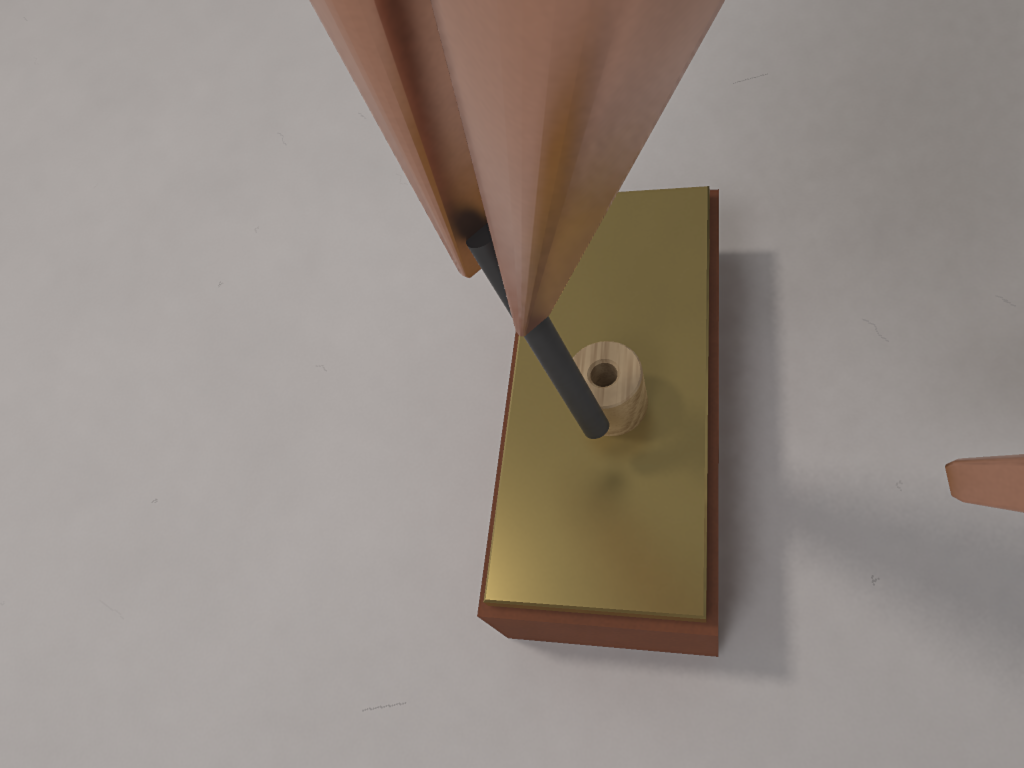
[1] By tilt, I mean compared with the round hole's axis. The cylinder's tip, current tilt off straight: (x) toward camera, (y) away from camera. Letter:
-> x

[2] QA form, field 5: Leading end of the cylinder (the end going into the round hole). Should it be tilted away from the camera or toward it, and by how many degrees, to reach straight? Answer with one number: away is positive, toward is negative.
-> 14°

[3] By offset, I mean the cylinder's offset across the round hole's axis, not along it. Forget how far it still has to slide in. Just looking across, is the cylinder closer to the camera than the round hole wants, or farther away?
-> closer

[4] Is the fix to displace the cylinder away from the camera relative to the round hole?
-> Yes

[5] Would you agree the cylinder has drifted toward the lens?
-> Yes

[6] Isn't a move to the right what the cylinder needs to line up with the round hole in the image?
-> Yes

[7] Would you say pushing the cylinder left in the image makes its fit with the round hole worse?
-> Yes

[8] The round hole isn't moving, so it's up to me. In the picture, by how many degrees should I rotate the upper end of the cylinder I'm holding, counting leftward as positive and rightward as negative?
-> -8°
